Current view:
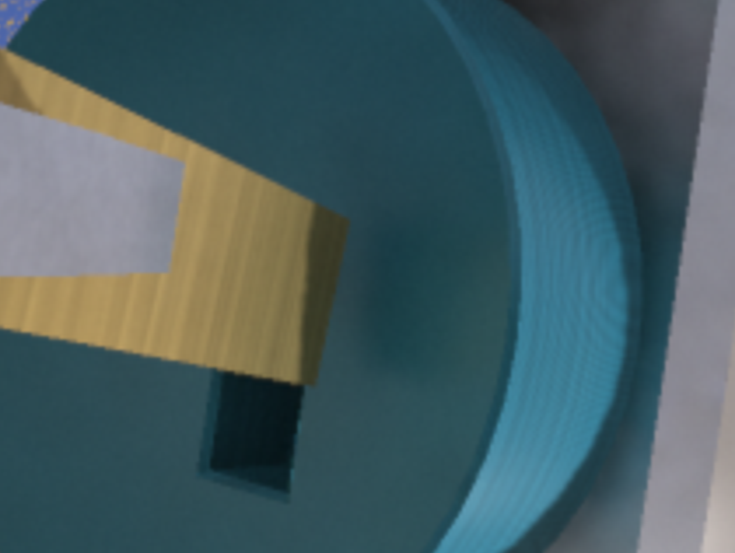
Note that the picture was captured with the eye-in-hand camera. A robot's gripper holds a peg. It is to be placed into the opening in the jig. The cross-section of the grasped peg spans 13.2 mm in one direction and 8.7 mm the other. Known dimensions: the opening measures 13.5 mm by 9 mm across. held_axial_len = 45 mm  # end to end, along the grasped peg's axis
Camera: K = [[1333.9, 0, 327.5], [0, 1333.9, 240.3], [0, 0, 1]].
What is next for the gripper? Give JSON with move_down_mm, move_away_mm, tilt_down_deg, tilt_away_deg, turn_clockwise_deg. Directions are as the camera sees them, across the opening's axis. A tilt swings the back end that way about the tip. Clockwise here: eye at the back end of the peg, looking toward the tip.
{"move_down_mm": 9.1, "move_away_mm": 8.9, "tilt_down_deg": 5, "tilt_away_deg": 12, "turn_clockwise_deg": 0}
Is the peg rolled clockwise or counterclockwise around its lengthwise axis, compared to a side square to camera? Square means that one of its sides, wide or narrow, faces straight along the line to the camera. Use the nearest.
Counterclockwise
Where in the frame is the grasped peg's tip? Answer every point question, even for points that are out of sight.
[286, 294]
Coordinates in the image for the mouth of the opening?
[253, 404]
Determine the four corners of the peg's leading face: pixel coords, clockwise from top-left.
[260, 213], [345, 226], [313, 379], [228, 361]
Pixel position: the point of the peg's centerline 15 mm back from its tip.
[193, 264]
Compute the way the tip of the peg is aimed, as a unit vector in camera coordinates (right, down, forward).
[0.40, 0.18, 0.90]
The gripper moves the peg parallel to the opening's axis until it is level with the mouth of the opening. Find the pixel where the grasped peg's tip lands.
[339, 299]
